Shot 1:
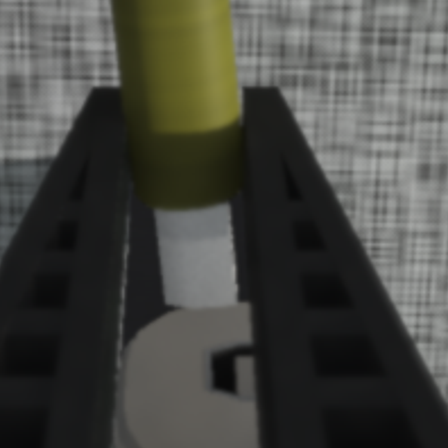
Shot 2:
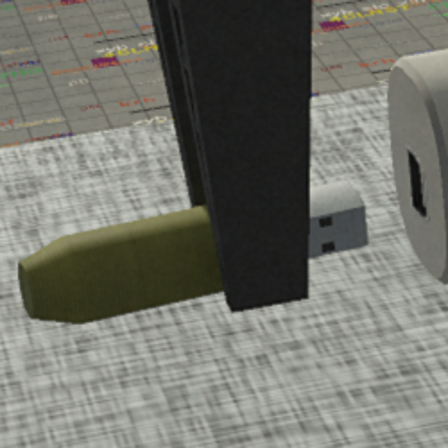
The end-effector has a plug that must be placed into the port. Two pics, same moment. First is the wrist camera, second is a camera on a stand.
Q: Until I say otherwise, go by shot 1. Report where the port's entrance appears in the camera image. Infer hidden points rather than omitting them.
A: (247, 370)
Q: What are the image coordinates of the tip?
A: (201, 286)
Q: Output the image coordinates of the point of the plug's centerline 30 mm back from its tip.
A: (172, 20)
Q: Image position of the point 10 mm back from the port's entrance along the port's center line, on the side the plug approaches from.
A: (248, 287)
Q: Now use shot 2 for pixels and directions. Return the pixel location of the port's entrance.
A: (418, 186)
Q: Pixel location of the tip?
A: (358, 216)
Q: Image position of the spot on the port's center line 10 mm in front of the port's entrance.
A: (346, 199)
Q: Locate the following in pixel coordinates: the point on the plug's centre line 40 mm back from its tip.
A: (65, 281)
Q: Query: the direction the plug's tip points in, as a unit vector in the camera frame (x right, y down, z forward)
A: [0.93, -0.17, 0.32]
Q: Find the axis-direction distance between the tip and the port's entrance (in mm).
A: 9.7 mm
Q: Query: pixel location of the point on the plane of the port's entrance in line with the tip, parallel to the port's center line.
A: (428, 203)
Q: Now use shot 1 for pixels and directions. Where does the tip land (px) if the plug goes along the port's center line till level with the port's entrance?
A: (200, 366)
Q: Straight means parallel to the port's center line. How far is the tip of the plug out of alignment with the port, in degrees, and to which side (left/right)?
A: 6 degrees, right
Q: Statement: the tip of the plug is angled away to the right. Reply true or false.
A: true
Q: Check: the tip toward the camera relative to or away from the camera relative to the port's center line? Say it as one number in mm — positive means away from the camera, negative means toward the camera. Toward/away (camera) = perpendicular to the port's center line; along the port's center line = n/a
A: 0.6
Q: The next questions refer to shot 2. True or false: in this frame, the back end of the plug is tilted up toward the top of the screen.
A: False
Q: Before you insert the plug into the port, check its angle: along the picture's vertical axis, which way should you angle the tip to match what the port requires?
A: Down
